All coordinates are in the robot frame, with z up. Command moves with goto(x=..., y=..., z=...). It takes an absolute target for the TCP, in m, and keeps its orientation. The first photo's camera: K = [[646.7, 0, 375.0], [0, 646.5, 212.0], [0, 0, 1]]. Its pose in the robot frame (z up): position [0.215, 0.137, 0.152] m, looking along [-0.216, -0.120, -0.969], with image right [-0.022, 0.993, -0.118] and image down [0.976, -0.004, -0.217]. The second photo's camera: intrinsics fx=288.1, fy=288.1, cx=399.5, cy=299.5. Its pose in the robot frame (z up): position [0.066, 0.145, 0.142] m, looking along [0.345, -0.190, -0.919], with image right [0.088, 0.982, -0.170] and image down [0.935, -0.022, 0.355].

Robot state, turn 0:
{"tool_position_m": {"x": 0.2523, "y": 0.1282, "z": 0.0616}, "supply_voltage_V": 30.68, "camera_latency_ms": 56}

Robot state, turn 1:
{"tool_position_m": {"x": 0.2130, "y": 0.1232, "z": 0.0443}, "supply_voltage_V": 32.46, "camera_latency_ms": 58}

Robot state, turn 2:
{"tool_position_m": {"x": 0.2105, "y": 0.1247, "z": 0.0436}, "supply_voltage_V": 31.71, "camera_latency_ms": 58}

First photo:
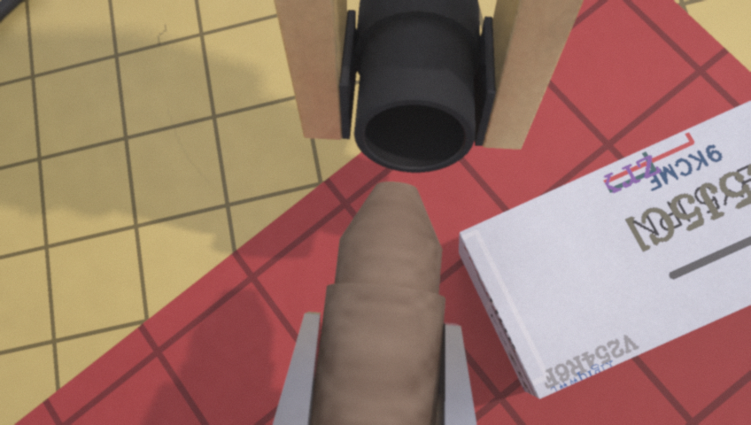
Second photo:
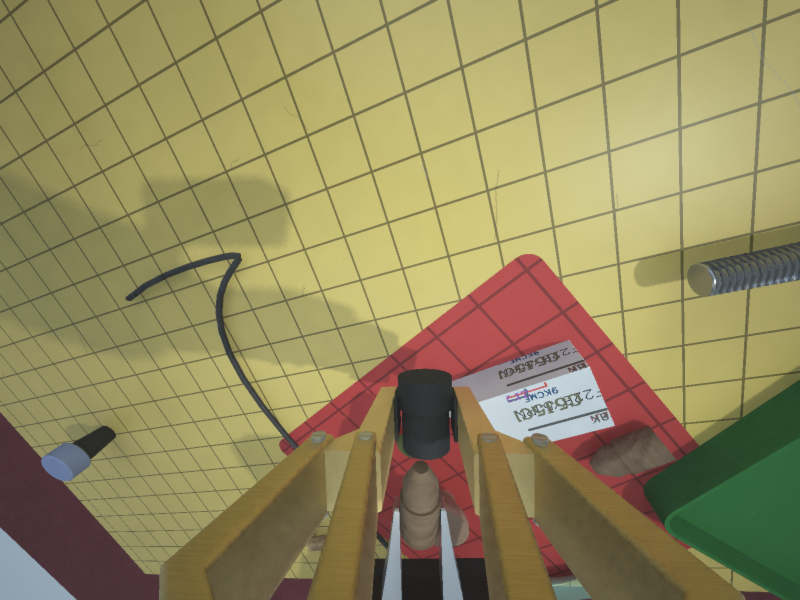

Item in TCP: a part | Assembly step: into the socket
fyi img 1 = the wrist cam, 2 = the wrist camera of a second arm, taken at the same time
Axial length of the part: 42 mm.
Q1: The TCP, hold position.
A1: goto(x=0.2105, y=0.1247, z=0.0436)
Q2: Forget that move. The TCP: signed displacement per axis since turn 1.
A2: {"x": -0.0025, "y": 0.0015, "z": -0.0007}
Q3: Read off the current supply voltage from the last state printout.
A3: 31.71 V
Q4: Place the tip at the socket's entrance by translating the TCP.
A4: goto(x=0.2007, y=0.1275, z=0.0410)
